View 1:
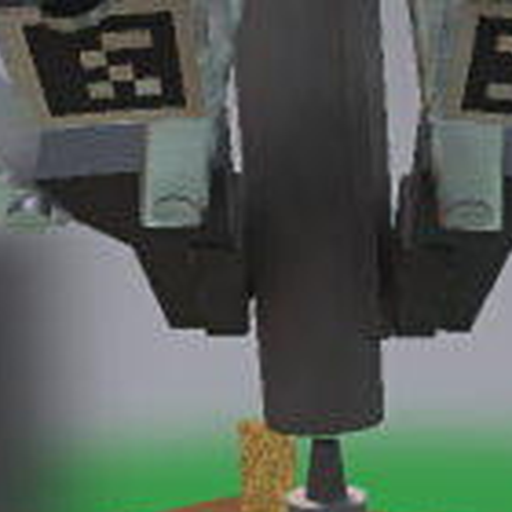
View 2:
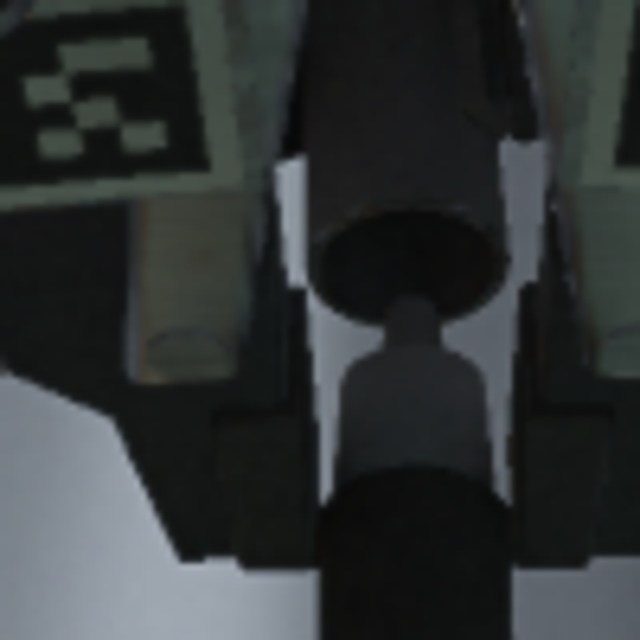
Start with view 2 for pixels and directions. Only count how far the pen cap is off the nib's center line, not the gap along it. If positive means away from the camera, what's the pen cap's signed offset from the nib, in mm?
-1.9 mm

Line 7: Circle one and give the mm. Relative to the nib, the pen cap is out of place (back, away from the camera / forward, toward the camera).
Forward, toward the camera, 1.9 mm

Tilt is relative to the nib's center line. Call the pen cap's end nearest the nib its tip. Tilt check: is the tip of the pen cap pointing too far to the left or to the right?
right

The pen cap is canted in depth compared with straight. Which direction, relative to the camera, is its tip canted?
Toward the camera

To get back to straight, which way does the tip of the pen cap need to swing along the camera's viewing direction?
Away from the camera
